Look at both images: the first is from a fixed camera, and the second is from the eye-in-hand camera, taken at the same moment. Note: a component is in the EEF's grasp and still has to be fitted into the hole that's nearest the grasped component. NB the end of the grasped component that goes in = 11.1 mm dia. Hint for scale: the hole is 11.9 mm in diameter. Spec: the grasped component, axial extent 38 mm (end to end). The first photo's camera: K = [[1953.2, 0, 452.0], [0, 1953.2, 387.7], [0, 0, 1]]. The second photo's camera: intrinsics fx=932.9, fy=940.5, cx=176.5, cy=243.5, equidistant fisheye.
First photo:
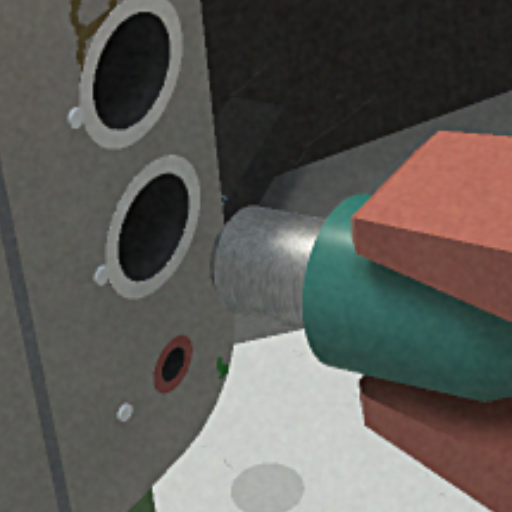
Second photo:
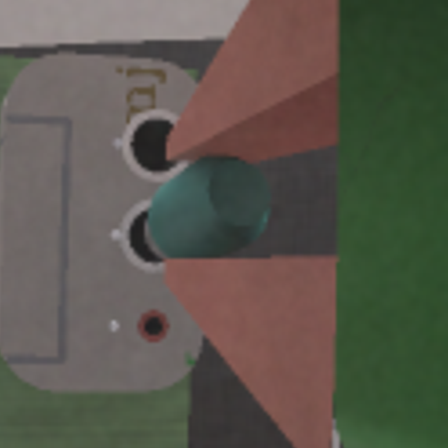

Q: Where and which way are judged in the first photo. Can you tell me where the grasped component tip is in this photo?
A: (232, 257)
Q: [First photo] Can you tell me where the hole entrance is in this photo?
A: (154, 227)
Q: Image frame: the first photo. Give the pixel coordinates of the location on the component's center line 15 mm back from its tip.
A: (358, 283)
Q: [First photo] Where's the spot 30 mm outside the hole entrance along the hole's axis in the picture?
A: (399, 327)
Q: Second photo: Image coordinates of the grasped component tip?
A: (168, 234)
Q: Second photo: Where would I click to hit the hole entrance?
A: (155, 235)
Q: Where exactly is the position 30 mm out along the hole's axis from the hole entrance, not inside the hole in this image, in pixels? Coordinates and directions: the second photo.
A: (194, 231)
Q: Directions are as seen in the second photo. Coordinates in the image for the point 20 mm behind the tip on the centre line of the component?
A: (202, 214)
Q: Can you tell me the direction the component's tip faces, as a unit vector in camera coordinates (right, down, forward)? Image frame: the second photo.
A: [-0.33, 0.17, 0.93]
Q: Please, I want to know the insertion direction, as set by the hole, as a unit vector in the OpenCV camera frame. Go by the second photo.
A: [-0.26, 0.02, 0.97]
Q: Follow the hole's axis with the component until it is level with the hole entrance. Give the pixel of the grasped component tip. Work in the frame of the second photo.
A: (156, 235)
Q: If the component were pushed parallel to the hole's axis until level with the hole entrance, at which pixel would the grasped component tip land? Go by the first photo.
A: (155, 226)
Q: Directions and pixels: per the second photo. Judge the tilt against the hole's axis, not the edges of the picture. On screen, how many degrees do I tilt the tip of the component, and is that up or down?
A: 9°, up
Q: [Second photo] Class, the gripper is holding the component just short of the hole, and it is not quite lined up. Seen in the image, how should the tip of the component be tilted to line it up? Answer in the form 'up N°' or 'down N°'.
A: up 9°
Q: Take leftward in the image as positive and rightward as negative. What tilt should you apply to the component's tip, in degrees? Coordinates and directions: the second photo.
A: -4°
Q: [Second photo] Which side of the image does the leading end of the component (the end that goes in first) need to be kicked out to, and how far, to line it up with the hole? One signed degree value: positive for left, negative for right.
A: -4°
